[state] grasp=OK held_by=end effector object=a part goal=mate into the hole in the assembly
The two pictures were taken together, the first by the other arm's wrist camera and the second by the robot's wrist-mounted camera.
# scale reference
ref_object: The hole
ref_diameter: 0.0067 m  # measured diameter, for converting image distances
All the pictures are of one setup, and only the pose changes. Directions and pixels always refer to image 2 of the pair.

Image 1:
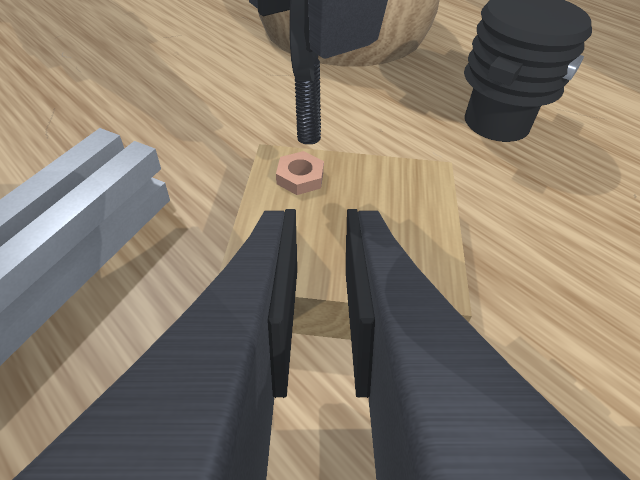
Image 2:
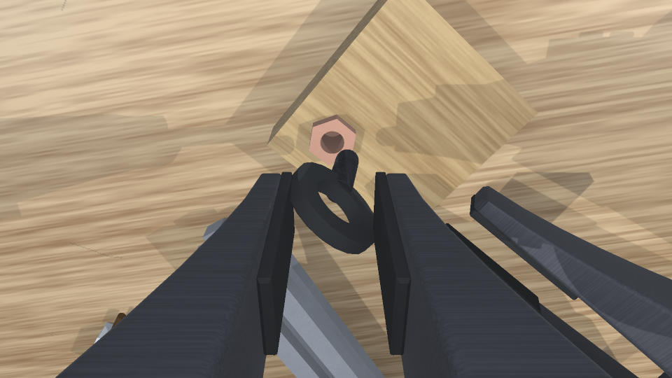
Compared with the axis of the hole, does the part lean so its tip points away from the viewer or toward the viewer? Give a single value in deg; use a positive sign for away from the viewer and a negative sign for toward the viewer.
2
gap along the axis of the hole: 11.9 mm

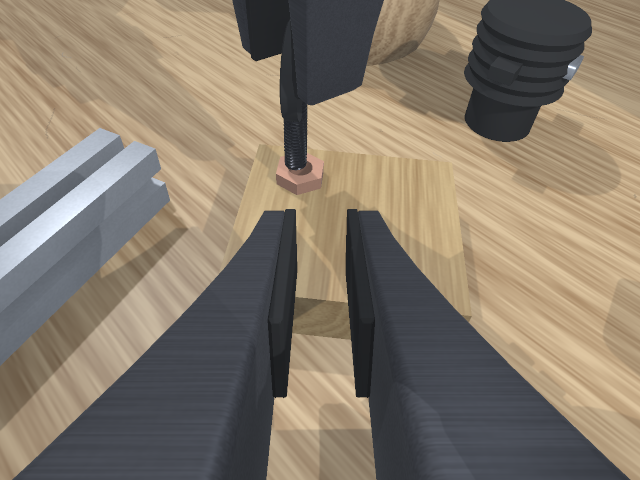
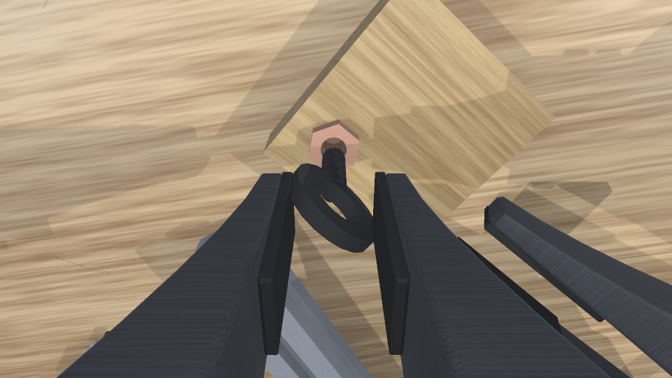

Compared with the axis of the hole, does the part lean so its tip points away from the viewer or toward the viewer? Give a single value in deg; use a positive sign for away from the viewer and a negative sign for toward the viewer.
0
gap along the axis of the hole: 2.0 mm

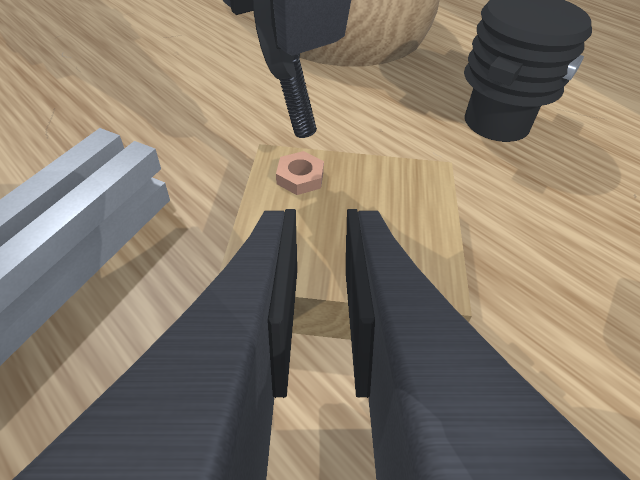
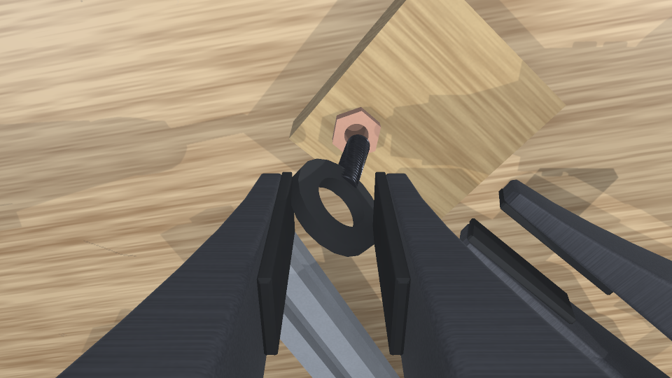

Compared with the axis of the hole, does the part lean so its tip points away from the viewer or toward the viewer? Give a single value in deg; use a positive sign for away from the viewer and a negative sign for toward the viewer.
-7
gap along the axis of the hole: 11.0 mm

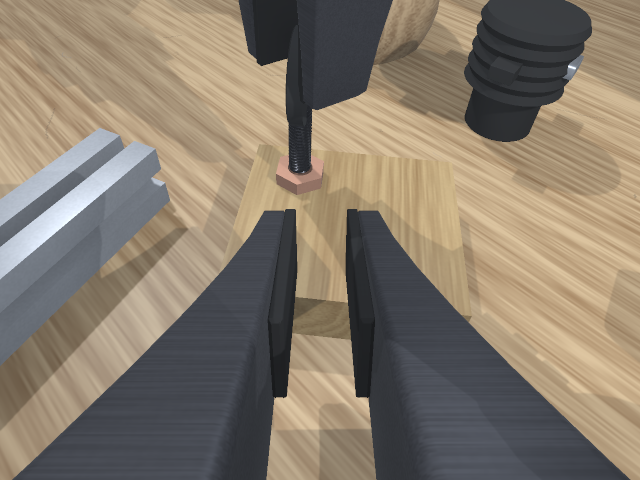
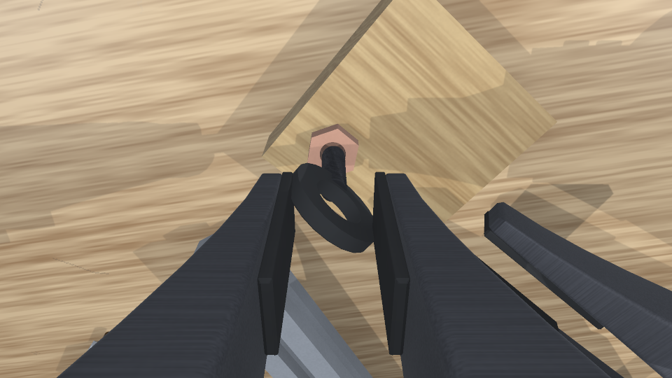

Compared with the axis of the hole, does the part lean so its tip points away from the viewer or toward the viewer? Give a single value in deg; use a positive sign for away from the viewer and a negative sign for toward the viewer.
0
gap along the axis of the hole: 0.4 mm

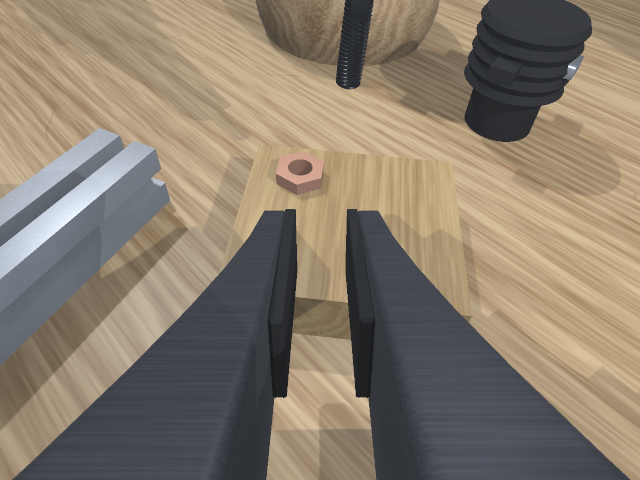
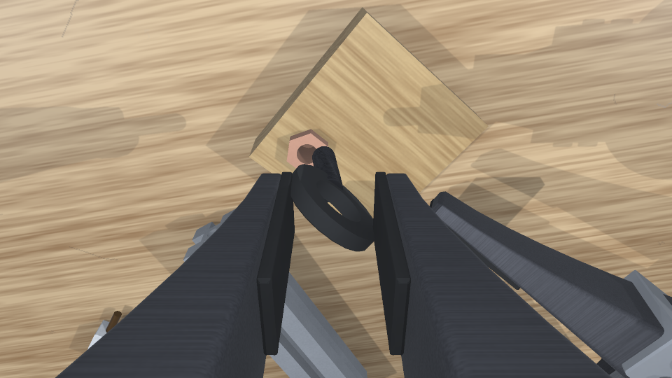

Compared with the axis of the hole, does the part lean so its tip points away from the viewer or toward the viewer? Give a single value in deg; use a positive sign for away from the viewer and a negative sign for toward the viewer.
0
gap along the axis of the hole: 25.1 mm
